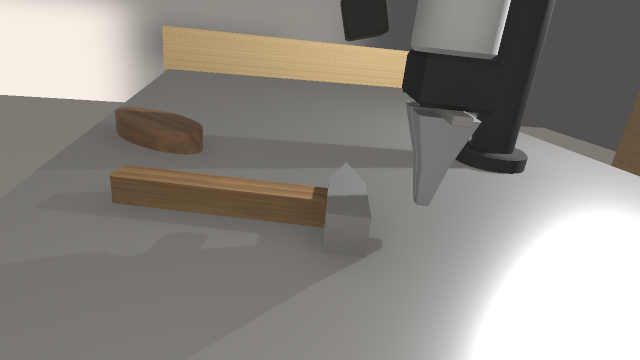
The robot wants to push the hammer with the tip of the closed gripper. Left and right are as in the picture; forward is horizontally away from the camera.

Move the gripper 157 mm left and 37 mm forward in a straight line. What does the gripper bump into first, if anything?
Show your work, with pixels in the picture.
Path of the gripper's tip: (420, 202) to (225, 167)
Height above the table: 26 mm to 26 mm
After 37 mm, a finger hits the hammer at (366, 189).
Answer: The hammer
